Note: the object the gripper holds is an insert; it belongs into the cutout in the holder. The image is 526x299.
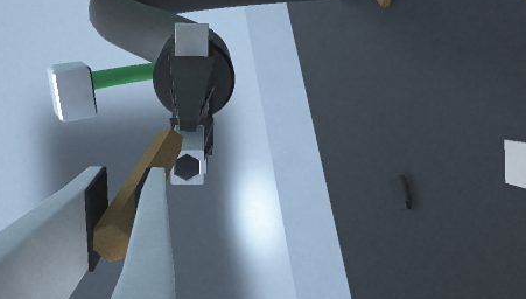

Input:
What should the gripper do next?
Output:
Swing the insert's tail end 7.5° right, pivoting on its leading end. Turn it 7.8° counterclockwise, as seen from its tail end. Shift the insert 8.9 mm right and 12.8 mm away from the camera. Then slide it straight in.
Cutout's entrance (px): [187, 167]
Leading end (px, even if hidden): [170, 141]
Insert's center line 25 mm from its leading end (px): [157, 163]
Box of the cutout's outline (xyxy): [174, 155, 199, 179]
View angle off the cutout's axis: 24.0°
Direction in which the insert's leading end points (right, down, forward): [0.09, -0.33, 0.94]
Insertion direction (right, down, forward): [-0.04, -0.34, 0.94]
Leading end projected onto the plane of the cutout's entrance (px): [170, 138]
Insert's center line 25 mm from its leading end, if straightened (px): [165, 164]
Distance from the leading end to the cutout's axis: 15.6 mm
